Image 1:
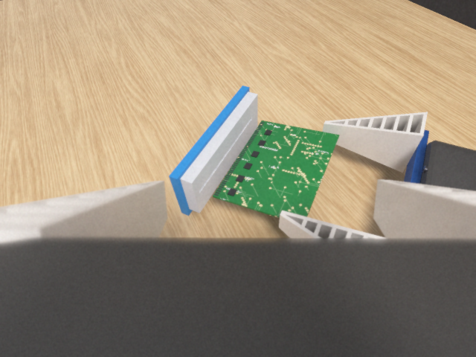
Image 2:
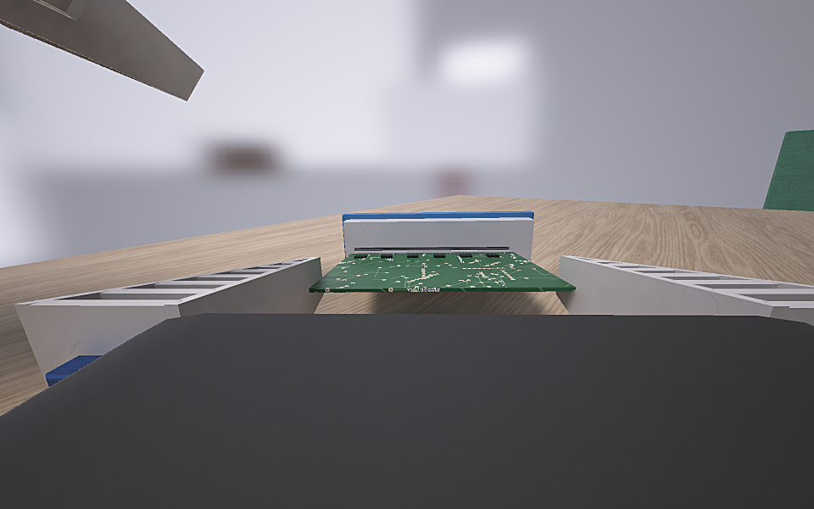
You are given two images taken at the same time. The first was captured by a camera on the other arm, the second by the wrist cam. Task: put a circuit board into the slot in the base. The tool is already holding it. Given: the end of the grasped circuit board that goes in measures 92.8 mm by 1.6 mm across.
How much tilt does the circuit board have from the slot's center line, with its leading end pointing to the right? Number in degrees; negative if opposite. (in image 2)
-1

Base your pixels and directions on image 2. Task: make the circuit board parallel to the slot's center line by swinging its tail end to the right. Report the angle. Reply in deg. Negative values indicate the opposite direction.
-1

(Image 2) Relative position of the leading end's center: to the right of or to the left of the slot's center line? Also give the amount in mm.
0.1 mm left

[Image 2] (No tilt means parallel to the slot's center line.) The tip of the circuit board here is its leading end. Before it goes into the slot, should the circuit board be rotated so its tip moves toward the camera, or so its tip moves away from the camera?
It should be rotated so its tip moves toward the camera.

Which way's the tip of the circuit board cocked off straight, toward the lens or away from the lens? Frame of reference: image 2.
Away
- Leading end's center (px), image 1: x=239, y=154
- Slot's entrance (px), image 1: x=228, y=151
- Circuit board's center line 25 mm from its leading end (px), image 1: x=267, y=161
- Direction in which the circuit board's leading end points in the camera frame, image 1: [-0.89, -0.25, 0.38]
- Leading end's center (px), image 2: x=431, y=254
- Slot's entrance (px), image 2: x=431, y=249
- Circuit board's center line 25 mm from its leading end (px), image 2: x=433, y=263
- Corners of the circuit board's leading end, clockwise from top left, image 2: x=354, y=253, x=509, y=252, x=509, y=254, x=355, y=256
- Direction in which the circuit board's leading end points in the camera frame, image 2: [0.03, -0.18, 0.98]
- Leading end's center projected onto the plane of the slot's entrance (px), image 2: x=430, y=249
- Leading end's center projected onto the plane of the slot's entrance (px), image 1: x=228, y=151

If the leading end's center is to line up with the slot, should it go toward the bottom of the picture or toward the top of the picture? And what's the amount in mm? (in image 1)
0.2 mm up
